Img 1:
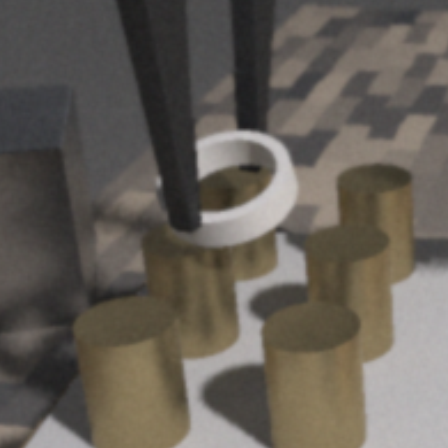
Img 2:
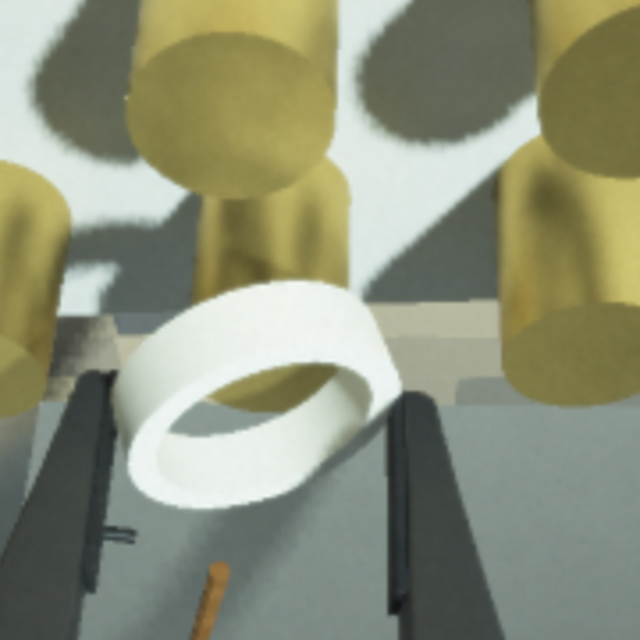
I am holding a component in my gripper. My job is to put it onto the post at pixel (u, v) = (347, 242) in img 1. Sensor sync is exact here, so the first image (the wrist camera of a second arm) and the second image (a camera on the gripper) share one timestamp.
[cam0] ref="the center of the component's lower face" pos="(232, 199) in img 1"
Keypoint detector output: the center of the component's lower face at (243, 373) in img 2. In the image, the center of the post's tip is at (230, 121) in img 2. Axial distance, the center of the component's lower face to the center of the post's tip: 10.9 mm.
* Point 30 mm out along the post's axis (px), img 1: (341, 136)
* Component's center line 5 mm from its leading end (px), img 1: (227, 186)
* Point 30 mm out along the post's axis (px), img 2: (210, 348)
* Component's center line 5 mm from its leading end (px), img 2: (255, 405)
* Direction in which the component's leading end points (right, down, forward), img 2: [-0.27, -0.87, 0.41]
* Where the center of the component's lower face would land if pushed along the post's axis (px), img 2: (248, 304)
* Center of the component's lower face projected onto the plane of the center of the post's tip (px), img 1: (236, 237)
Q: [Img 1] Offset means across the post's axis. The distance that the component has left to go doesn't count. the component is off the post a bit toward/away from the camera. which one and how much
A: away, 8.9 mm
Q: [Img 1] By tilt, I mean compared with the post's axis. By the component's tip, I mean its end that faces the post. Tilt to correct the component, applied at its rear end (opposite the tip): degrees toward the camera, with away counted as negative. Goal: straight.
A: -18°
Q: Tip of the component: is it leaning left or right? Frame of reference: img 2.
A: Left.
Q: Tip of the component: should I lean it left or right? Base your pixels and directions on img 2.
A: Right.
